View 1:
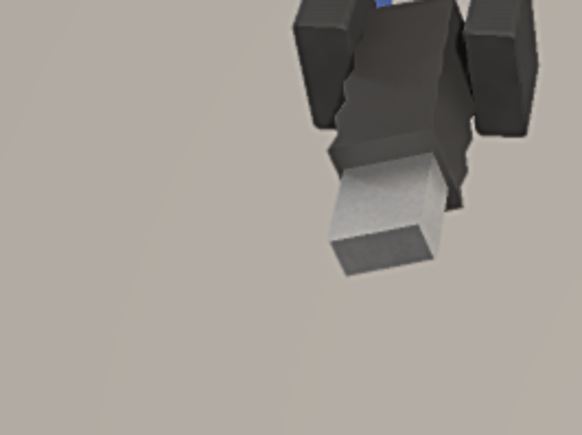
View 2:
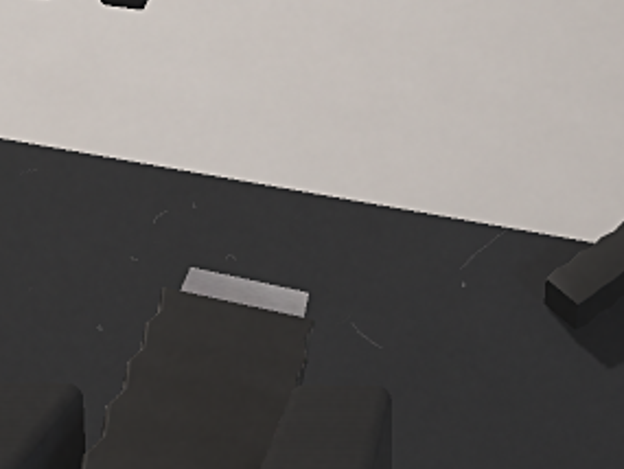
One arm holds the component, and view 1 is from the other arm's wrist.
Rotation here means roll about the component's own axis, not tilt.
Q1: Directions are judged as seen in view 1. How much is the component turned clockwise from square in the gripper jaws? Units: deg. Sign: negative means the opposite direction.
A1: -14
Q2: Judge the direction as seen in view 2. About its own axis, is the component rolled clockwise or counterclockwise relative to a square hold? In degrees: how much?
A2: clockwise, 14 deg
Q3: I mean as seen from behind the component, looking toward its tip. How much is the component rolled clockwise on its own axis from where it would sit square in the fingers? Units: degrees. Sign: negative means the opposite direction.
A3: 14
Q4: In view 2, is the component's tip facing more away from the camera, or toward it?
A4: away
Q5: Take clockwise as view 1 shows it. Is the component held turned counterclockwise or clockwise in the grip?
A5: counterclockwise
